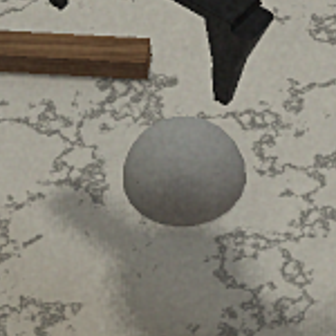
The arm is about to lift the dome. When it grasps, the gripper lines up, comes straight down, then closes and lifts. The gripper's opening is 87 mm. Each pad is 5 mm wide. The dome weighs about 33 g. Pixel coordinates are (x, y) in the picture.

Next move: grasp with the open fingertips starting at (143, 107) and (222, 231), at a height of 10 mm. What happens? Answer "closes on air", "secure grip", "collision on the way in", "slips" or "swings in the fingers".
secure grip
